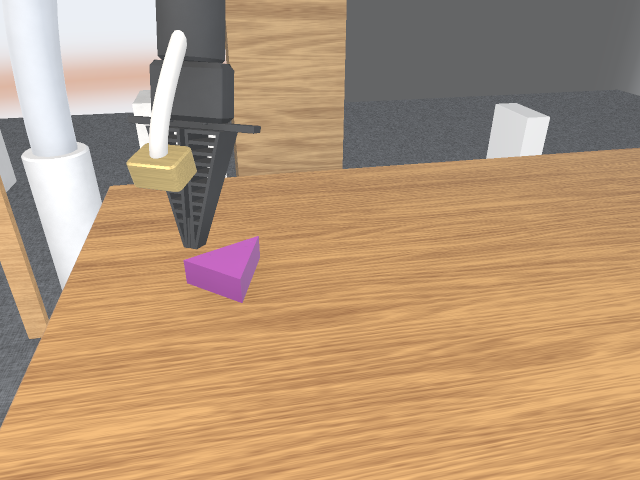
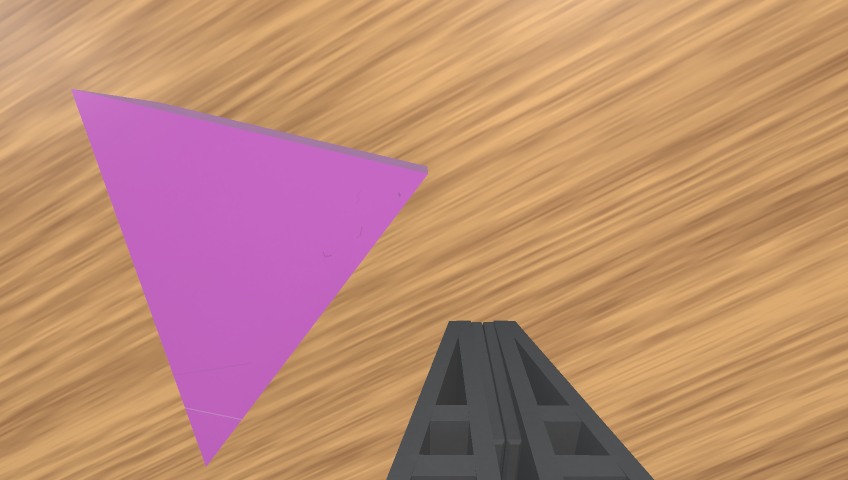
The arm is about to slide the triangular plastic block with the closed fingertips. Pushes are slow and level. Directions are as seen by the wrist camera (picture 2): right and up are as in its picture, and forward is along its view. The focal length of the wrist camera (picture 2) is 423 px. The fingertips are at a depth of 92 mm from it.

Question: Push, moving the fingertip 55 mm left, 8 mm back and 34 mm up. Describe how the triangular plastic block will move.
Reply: It slides, and turns counterclockwise by about 35° (seen from above).
